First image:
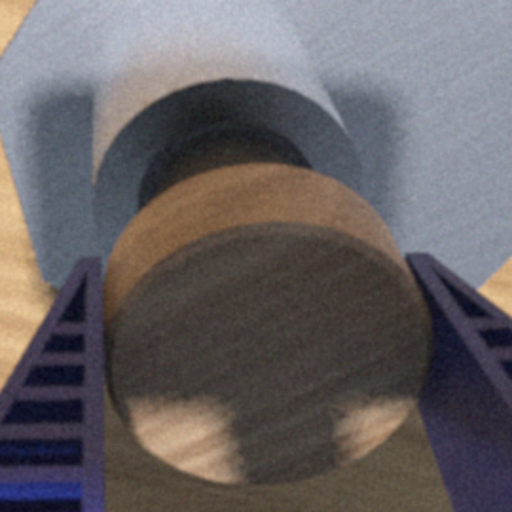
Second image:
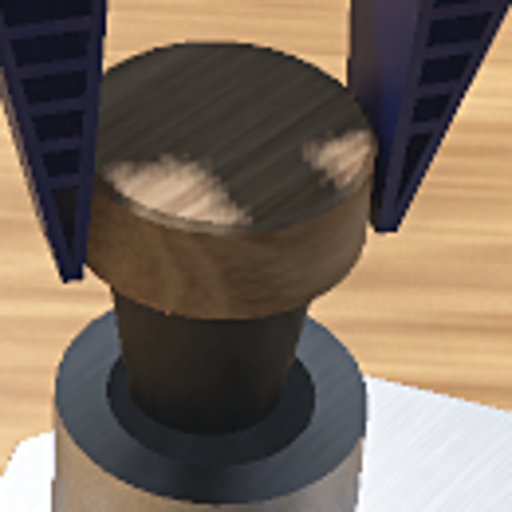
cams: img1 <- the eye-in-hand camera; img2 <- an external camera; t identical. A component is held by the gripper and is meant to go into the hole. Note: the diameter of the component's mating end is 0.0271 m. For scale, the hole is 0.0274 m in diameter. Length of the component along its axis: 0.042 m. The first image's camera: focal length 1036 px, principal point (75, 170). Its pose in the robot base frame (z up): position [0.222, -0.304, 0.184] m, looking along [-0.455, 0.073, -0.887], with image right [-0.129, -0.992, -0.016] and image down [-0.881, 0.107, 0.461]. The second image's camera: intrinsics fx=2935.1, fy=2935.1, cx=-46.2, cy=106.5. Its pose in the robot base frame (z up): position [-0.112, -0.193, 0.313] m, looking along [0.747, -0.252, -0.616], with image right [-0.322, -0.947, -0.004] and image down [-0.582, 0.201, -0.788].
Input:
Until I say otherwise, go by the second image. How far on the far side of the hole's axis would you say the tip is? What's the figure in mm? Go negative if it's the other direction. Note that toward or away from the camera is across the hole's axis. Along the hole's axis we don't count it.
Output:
2.0
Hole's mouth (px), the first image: (227, 203)
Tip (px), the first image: (226, 191)
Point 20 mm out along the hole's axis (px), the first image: (244, 275)
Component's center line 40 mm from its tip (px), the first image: (265, 355)
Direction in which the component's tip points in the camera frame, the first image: [0.02, -0.46, 0.89]
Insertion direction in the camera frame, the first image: [0.02, -0.46, 0.89]
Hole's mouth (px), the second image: (211, 392)
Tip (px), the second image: (204, 380)
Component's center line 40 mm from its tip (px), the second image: (220, 143)
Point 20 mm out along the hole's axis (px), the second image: (219, 277)
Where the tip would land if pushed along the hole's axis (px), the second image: (204, 381)
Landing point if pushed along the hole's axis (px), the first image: (226, 190)
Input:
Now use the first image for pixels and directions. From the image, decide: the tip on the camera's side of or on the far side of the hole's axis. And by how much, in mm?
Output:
Camera's side, 2.2 mm
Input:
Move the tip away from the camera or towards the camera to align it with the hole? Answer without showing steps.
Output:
Away
